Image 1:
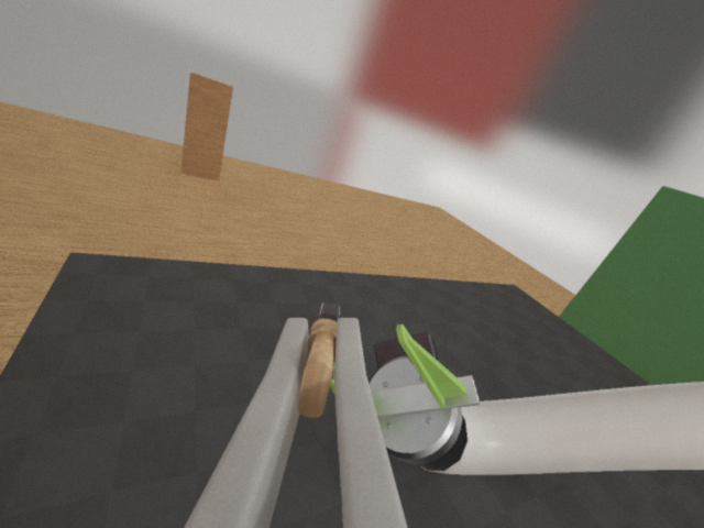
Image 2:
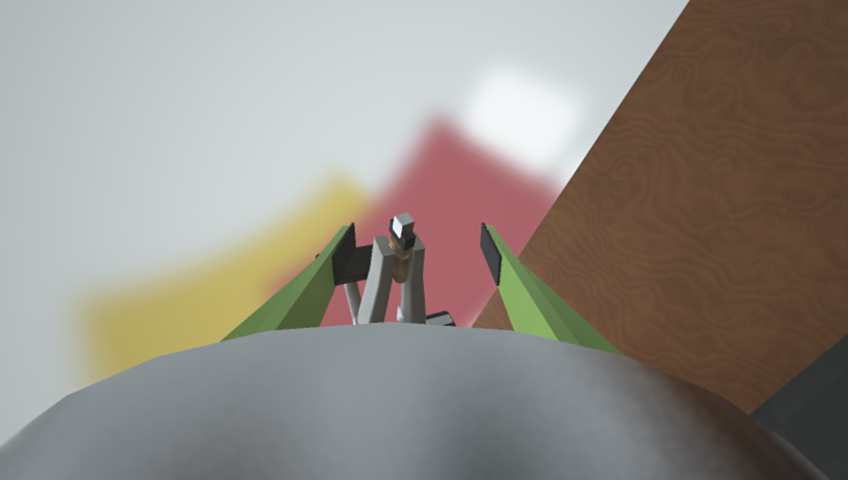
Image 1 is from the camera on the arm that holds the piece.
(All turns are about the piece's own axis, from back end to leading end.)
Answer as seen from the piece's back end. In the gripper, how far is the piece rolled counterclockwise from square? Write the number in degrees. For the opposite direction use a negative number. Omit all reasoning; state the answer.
-12
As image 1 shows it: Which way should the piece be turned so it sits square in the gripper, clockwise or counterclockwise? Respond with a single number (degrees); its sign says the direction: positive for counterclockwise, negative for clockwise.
12
